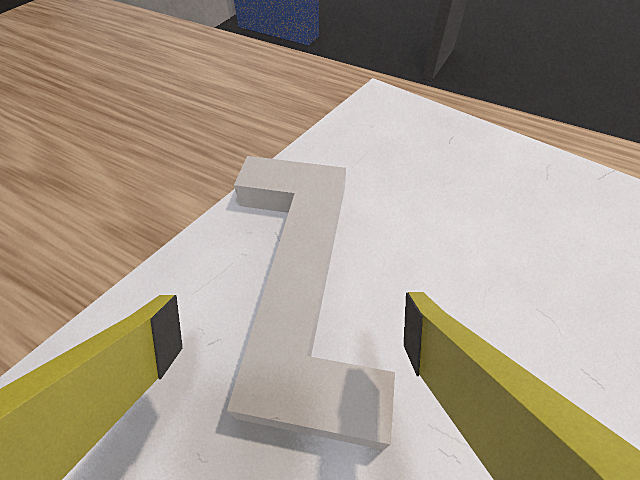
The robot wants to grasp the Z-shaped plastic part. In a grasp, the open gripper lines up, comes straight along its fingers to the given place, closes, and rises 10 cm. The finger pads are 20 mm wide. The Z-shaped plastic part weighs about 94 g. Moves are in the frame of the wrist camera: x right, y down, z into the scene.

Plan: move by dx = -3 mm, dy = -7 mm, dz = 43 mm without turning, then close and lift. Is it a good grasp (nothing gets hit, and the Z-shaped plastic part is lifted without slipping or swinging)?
Yes.

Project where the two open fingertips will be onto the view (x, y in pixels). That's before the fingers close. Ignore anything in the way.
(209, 285) and (375, 283)

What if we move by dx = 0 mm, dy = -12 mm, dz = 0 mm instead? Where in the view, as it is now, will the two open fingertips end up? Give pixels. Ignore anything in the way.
(179, 288) and (404, 285)

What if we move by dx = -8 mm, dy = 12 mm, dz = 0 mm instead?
(155, 358) and (379, 356)

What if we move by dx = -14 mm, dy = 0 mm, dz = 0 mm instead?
(137, 322) and (362, 319)

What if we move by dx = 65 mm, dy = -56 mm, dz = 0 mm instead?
(373, 156) and (597, 153)
